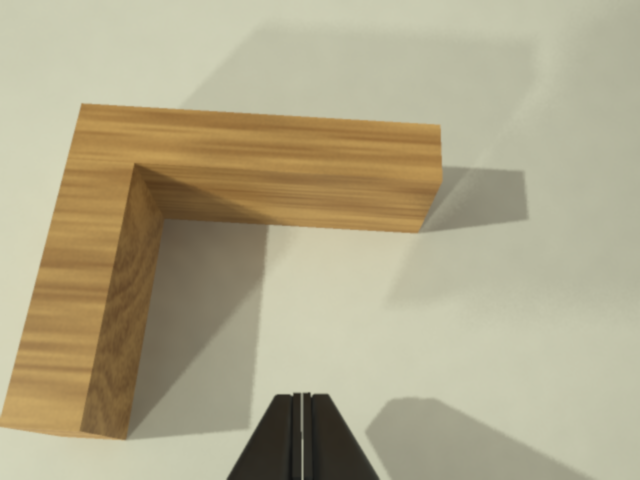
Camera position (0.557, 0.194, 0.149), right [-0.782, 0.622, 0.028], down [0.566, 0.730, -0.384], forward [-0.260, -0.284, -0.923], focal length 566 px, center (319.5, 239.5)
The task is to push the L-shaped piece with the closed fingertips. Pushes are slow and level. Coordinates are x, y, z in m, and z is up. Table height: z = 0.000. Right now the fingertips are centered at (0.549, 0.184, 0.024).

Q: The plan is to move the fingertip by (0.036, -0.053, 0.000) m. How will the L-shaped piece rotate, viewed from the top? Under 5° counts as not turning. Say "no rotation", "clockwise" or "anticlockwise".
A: clockwise

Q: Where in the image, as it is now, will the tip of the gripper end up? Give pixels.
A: (26, 323)

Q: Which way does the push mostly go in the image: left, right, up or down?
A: left

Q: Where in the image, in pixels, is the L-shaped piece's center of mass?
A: (199, 222)
